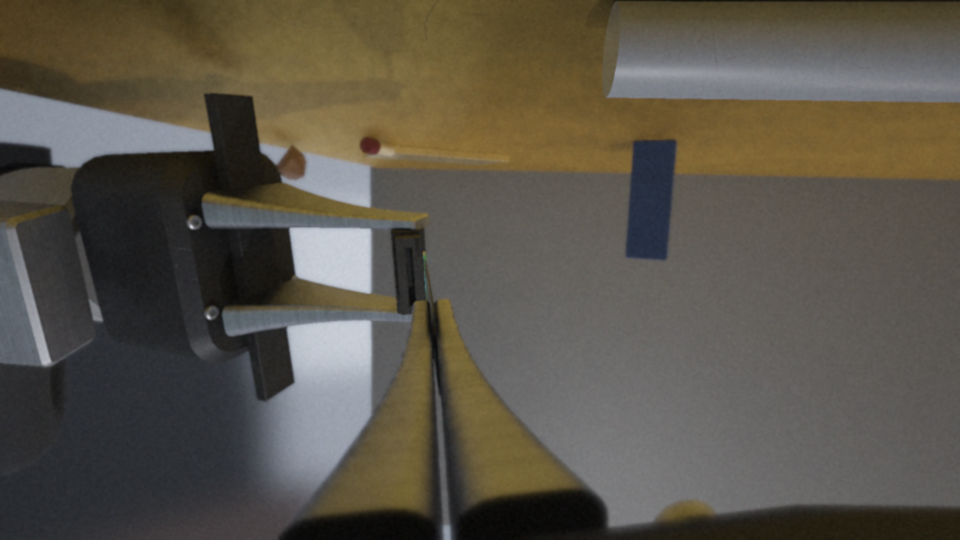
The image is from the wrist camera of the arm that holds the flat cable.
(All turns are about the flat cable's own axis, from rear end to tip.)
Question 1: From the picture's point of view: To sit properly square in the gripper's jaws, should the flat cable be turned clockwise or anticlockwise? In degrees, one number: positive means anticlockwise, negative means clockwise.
0.0
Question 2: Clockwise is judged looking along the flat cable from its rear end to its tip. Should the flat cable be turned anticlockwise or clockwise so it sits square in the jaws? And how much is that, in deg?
0.0°
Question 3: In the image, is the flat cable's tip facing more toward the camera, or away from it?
away
